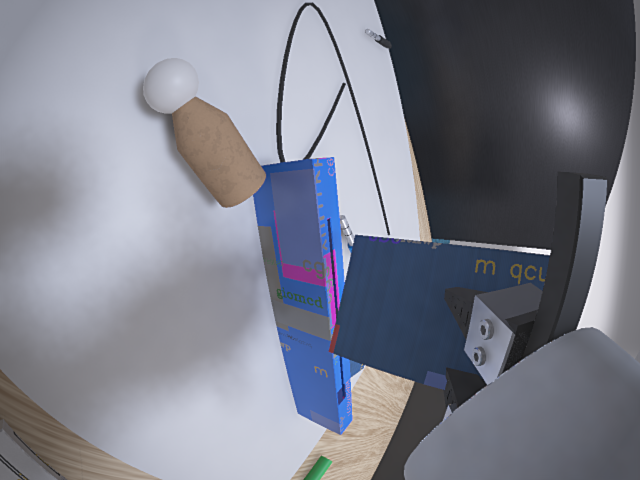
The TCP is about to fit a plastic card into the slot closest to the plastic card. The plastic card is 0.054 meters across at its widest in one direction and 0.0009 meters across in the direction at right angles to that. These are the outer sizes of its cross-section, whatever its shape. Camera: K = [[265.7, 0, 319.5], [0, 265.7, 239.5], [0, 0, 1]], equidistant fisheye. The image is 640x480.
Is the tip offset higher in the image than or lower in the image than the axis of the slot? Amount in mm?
lower, 7.4 mm
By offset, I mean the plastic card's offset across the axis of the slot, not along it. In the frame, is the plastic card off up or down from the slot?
down
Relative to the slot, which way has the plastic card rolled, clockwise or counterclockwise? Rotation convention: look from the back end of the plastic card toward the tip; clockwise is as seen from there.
clockwise
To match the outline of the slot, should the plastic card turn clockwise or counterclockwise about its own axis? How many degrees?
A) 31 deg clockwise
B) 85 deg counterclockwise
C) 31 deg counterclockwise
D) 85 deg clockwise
C
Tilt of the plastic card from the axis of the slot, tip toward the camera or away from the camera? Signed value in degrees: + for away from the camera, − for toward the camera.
2
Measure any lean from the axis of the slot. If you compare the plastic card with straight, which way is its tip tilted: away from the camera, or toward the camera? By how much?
Away from the camera, 2 degrees
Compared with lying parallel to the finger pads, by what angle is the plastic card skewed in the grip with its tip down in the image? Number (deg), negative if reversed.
0
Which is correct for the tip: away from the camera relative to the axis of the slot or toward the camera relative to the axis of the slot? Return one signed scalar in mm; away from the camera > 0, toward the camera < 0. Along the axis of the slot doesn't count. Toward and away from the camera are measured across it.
-5.9
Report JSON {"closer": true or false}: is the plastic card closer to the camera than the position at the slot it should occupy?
{"closer": true}
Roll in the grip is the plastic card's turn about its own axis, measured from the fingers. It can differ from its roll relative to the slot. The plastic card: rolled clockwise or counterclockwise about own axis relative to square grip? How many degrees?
clockwise, 31 deg
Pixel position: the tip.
(342,293)
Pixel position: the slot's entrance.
(334,275)
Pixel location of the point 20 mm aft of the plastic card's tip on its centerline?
(383,303)
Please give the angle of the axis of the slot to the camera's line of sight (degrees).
59 deg
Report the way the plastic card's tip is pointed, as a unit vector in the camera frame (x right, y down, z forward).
[-0.79, -0.09, 0.61]
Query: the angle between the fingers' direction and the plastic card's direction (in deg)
52 deg
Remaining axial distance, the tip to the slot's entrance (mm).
9.7 mm
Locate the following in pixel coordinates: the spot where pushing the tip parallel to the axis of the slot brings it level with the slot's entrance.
(324,289)
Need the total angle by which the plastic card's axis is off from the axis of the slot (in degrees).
2 deg
